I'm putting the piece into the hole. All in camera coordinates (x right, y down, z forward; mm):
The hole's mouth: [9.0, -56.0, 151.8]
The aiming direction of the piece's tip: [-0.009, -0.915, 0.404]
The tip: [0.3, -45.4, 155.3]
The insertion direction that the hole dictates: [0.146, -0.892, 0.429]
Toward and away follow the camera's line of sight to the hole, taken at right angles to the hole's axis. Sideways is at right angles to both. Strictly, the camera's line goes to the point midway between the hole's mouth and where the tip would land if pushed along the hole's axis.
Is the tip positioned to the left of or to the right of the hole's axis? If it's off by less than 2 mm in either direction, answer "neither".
left

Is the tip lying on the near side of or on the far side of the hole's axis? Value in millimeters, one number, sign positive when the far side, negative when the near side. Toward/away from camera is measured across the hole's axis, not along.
8

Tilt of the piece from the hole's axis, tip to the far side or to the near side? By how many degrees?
near side, 1 deg

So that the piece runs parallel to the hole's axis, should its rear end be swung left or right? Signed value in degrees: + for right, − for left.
-9
